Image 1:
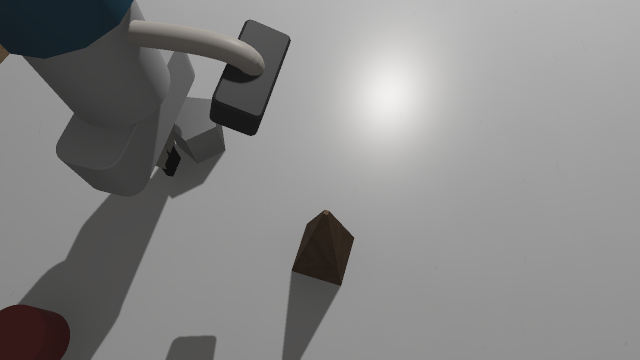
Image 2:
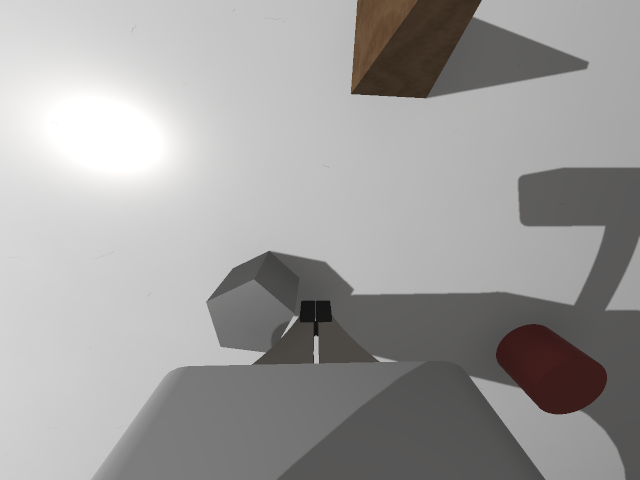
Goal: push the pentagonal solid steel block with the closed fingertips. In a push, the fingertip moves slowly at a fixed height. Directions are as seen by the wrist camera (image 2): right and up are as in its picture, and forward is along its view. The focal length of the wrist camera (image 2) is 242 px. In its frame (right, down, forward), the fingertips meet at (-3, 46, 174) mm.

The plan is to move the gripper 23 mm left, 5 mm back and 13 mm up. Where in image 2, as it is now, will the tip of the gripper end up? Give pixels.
(282, 287)

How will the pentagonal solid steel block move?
It slides, and turns counterclockwise by about 15° (seen from above).
